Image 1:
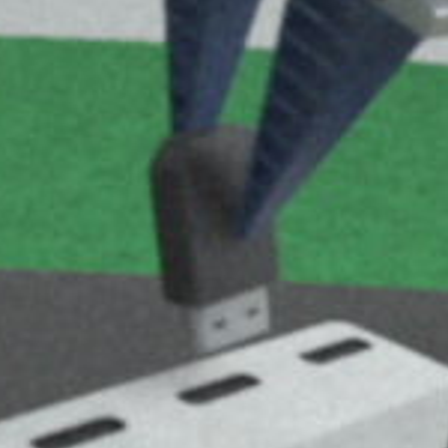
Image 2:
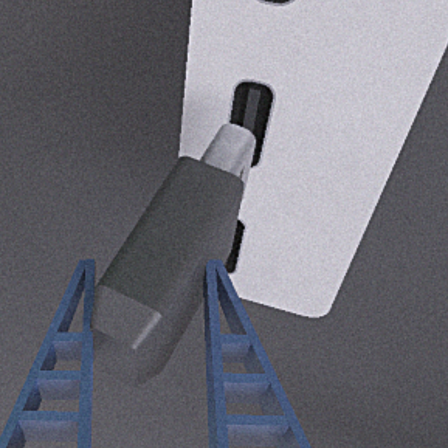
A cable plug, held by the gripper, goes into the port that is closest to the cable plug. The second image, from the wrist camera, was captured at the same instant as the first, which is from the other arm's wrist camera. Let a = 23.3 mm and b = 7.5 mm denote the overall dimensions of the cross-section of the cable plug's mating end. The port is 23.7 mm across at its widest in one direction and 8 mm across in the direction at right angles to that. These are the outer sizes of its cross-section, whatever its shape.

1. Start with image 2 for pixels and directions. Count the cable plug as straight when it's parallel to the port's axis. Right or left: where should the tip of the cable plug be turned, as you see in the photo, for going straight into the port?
left
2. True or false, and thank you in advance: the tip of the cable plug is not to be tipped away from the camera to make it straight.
False
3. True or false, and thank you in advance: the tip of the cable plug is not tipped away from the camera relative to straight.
True
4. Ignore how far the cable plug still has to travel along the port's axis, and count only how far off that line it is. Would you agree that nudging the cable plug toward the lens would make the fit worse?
Yes
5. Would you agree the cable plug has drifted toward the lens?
Yes
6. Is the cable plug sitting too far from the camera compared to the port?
No
